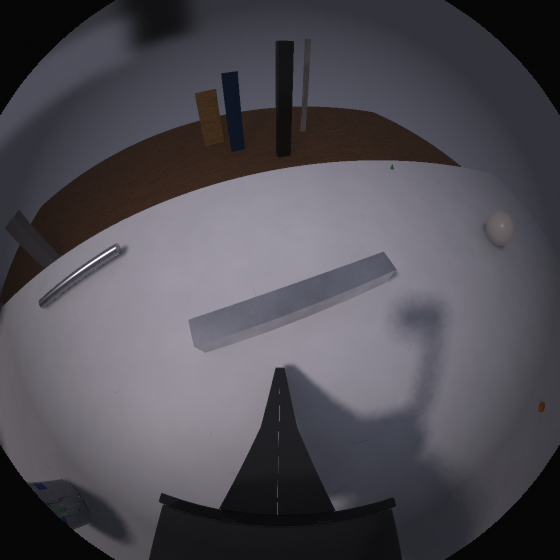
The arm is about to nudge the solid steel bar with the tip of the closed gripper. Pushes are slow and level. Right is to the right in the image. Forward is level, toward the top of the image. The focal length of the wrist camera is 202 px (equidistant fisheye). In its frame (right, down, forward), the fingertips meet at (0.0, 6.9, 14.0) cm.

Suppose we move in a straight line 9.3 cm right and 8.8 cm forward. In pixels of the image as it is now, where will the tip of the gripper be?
(374, 272)

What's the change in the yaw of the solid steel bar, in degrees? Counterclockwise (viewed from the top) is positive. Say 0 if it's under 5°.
8
